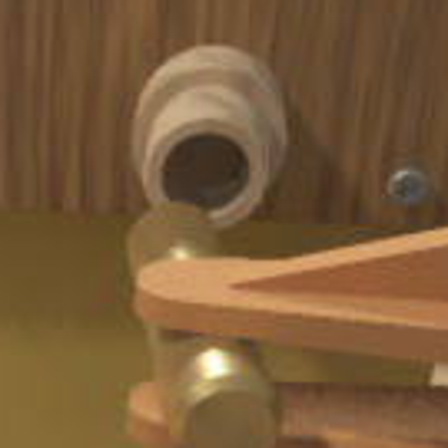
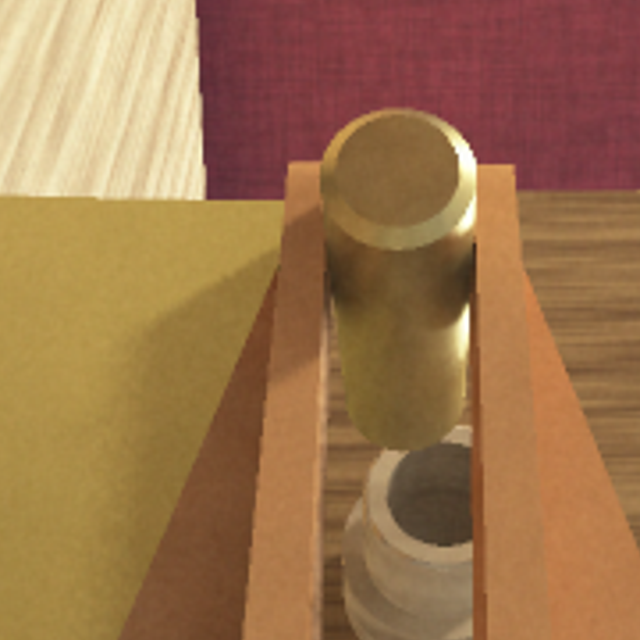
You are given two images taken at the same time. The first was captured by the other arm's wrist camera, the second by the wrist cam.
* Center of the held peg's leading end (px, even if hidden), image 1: (171, 240)
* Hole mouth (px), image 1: (205, 176)
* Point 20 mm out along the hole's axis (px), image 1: (200, 243)
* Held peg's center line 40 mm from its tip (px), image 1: (227, 427)
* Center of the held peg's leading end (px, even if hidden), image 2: (405, 399)
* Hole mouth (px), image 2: (444, 493)
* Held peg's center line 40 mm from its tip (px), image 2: (397, 172)
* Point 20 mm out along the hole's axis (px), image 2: (452, 376)
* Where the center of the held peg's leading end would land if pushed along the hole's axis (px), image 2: (404, 461)
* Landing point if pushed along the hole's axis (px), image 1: (175, 204)
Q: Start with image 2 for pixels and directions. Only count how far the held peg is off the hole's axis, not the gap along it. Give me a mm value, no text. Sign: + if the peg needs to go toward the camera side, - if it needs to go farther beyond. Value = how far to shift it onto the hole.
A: 2.9
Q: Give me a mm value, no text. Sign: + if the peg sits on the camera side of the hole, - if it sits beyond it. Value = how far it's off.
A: -2.9
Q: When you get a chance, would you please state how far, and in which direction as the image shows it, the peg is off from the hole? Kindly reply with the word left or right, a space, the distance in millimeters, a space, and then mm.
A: left 3.5 mm
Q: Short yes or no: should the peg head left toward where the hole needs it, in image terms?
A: No
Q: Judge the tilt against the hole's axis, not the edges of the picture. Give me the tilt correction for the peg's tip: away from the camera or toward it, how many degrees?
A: Toward the camera, 9°
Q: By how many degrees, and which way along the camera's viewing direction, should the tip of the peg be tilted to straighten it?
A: 9° toward the camera
